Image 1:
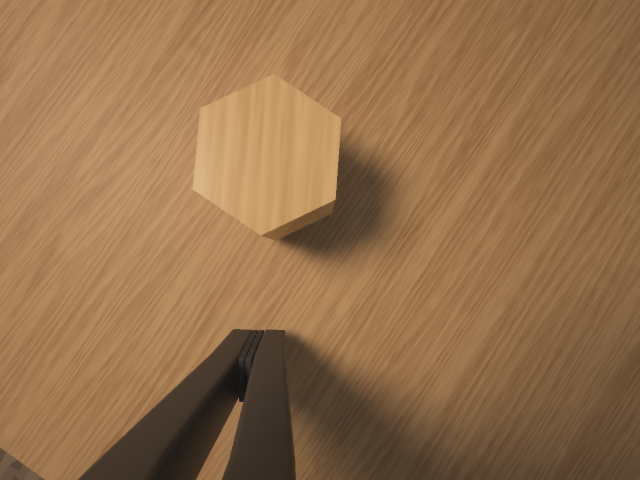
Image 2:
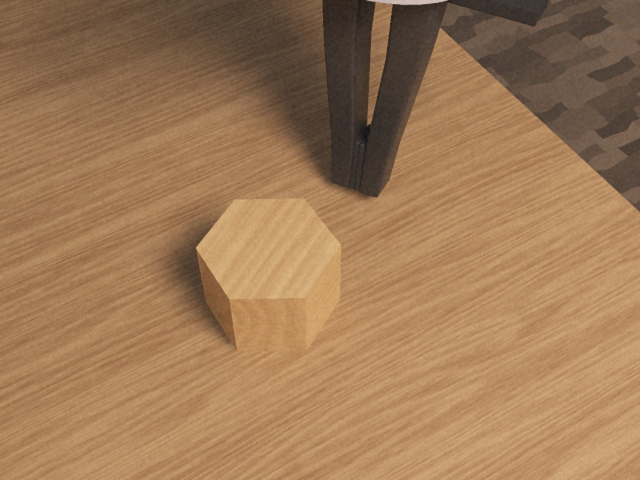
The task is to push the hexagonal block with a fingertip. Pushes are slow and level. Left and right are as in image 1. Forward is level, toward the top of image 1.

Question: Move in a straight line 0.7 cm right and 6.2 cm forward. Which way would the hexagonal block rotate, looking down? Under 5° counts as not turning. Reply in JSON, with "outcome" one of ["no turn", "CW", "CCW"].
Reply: {"outcome": "no turn"}

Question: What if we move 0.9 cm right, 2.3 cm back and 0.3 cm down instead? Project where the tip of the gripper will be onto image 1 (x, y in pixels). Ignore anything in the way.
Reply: (279, 400)
